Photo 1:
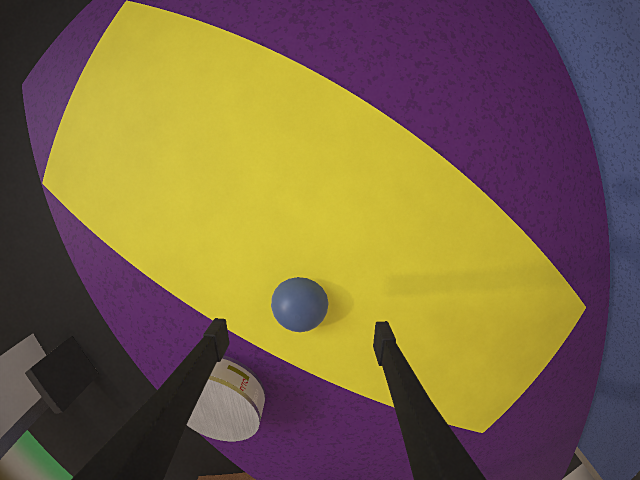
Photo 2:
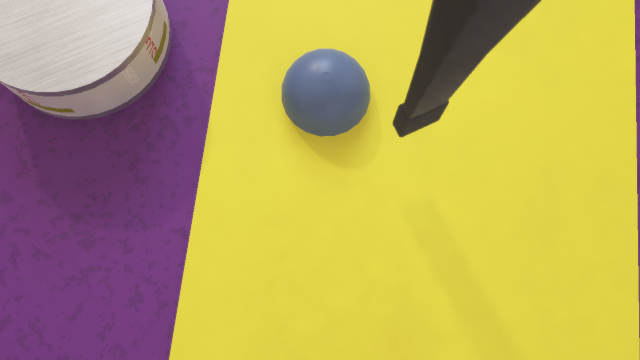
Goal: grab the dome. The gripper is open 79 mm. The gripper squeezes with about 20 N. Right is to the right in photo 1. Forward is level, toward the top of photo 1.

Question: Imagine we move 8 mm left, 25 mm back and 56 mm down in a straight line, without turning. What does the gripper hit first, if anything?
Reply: Nothing
